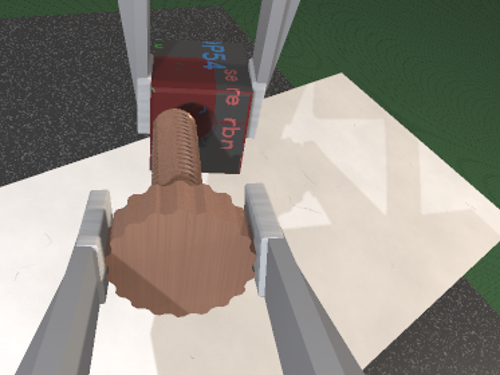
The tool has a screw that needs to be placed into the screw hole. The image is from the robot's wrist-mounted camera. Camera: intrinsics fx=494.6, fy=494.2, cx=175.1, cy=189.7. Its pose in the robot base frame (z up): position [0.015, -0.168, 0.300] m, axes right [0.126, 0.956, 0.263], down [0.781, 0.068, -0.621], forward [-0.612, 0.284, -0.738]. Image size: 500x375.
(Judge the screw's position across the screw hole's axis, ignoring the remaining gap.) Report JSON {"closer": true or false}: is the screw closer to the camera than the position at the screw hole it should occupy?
{"closer": true}
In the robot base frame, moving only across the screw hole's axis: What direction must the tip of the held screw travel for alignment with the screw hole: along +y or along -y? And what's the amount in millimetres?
9.8 mm +y
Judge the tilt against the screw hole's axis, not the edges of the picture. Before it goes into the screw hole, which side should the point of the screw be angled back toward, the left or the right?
It should be angled back toward the right.
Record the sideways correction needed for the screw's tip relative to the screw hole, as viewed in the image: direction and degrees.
Right, 2.2°
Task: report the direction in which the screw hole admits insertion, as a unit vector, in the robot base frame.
[-0.97, 0.19, -0.16]
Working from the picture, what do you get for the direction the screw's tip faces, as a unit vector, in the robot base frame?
[-0.96, 0.16, -0.21]
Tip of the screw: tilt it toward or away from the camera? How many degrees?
Toward, 2.6°
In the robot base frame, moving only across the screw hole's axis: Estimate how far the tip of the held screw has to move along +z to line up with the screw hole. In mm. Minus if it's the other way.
-5.8
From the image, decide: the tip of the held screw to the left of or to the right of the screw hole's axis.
Left
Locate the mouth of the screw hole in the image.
(191, 123)
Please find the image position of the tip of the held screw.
(174, 126)
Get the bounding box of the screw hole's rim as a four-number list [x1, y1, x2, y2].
[170, 105, 213, 141]
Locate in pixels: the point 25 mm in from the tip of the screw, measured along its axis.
(175, 157)
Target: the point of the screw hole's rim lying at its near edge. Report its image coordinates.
(192, 105)
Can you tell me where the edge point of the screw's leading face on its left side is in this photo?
(154, 127)
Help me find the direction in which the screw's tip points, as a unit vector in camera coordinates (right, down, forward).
[-0.02, -0.61, 0.79]
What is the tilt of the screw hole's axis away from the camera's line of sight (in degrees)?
32.4
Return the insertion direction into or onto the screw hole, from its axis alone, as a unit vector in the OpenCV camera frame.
[0.01, -0.64, 0.77]
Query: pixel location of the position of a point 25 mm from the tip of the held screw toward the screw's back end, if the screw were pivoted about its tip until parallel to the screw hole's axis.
(173, 159)
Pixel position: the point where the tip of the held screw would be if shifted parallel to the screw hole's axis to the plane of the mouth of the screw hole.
(175, 108)
